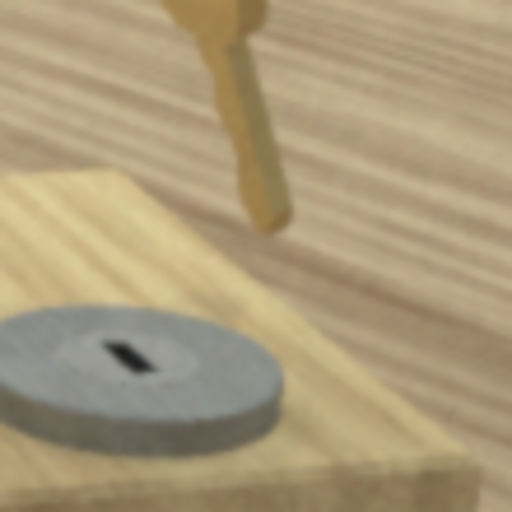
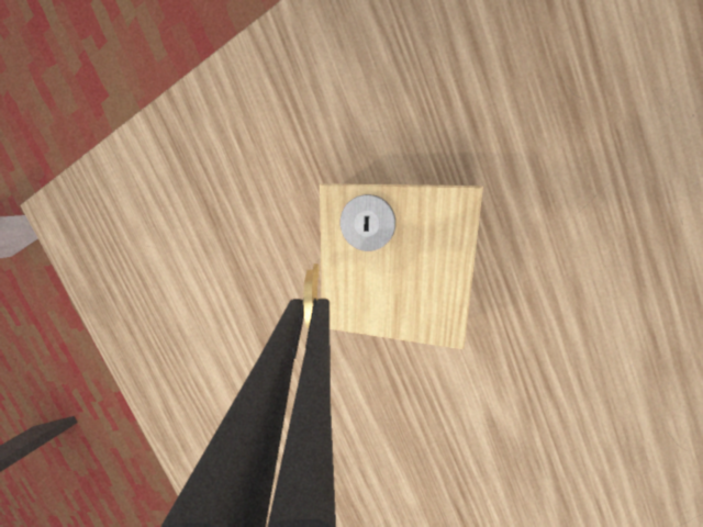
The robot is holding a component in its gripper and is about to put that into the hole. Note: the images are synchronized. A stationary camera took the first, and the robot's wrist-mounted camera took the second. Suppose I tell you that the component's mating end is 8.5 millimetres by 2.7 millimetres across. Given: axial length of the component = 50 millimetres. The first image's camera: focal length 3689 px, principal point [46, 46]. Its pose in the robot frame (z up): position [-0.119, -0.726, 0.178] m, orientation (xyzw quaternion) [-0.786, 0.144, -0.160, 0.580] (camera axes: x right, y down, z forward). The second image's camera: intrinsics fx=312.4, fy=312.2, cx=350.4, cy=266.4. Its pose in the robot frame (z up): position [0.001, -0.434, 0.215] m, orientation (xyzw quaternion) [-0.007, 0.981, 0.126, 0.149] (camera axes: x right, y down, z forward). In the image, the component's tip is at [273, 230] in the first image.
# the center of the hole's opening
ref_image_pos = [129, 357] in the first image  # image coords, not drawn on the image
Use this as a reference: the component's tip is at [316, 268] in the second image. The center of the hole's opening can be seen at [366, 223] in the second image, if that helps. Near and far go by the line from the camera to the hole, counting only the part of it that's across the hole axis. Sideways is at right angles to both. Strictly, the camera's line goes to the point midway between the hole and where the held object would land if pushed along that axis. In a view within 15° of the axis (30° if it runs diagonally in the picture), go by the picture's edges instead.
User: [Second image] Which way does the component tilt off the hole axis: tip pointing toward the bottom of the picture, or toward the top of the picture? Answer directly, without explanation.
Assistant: up
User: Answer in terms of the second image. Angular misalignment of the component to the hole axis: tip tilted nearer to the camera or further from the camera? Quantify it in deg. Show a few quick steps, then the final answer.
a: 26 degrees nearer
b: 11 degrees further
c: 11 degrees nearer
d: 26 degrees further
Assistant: Tip at [316, 268]
30 mm back along its center line: [312, 291]
If it were straight, that would be at [293, 282]
The difference has a component of 9.5 px nearer to the camera
At about 1.68 px/mm, that's 9.5 / 1.68 = 5.7 mm
Its rear end leans asin(5.7 / 30) = 11° that way, so its tip points further from the camera
Answer: b
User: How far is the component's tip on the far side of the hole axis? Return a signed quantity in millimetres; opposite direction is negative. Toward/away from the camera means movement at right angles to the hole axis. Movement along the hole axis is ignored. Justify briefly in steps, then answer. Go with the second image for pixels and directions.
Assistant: The second image: tip at [316, 268], hole at [366, 223]
The first image: tip at [273, 230], hole at [129, 357]
Let g be the gap along the axis, d the offset away from the second image's camera, and s the offset downward in the second image
s ≈ 8.0 mm
In the second image it looks 38.1 mm out along the axis: 0.27 g + 0.96 d - 0.08 s = 38.1
In the first image it looks 15.6 mm out along the axis: 0.94 g + 0.3 d + 0.19 s = 15.6
Solving: g = 2.3 mm, d = 39.7 mm
Answer: +39.7
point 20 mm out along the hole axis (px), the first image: [147, 171]
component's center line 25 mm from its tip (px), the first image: [216, 20]
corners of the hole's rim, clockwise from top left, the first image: [98, 343], [126, 341], [160, 372], [132, 374]
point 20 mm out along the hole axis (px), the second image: [356, 228]
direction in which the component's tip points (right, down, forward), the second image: [-0.02, -0.40, 0.92]
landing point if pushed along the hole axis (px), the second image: [318, 267]
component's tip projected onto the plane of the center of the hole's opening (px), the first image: [271, 251]
